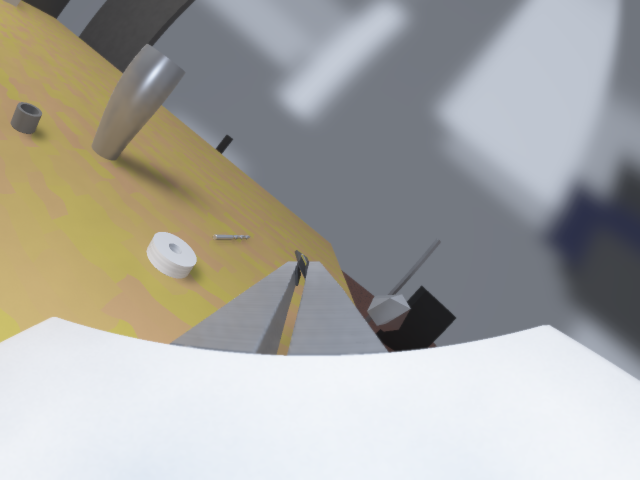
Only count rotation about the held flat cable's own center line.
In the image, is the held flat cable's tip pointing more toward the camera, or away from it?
Away

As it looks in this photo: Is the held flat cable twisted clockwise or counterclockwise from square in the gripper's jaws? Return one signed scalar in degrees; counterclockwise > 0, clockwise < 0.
23
